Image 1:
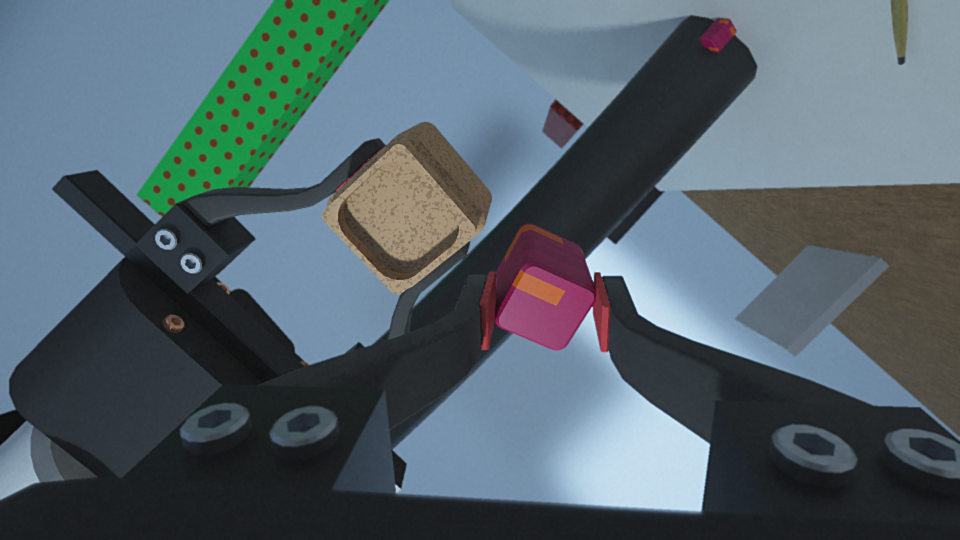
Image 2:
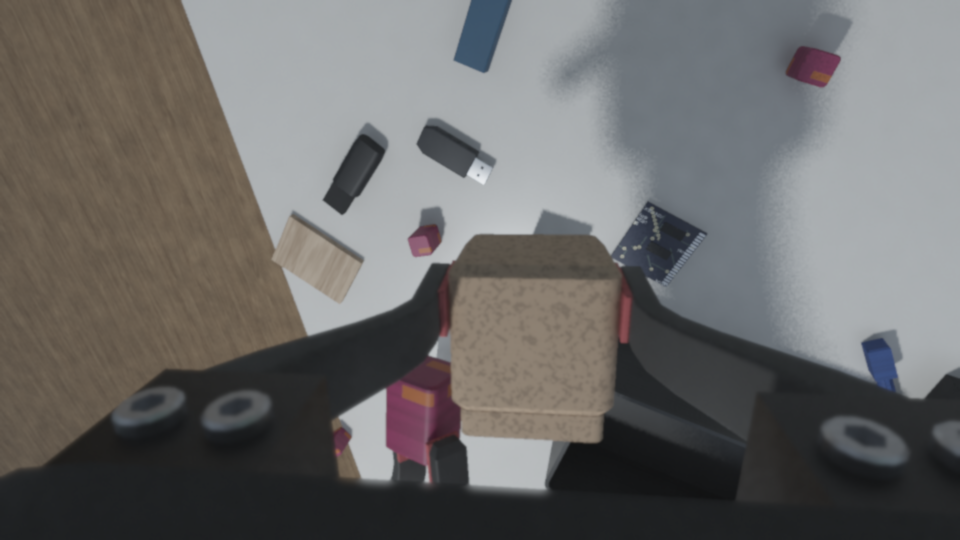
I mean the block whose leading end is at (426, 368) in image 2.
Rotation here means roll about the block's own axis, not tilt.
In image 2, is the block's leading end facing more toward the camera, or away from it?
Toward
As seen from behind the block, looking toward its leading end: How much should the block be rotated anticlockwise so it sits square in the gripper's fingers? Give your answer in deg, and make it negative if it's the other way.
28
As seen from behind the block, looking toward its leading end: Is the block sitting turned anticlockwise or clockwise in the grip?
Clockwise
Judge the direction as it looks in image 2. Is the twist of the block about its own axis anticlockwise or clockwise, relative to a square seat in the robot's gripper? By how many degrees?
Anticlockwise, 28°
